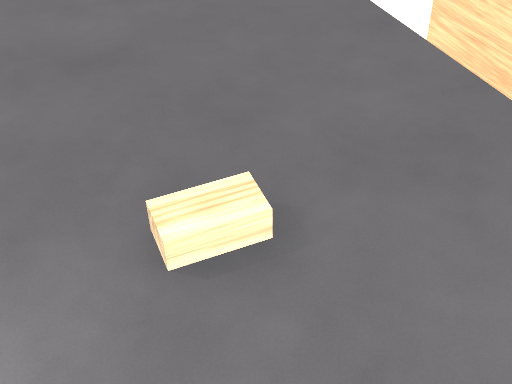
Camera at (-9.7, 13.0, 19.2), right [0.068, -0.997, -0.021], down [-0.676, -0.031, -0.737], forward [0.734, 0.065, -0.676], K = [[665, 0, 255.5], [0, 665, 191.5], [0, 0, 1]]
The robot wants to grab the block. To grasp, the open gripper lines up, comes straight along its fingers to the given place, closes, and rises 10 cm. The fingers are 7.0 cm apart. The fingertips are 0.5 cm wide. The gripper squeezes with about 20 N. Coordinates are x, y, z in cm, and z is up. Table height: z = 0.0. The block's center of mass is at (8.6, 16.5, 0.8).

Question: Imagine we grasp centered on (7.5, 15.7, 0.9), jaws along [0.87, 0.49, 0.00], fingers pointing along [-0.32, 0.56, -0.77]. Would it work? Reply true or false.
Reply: true
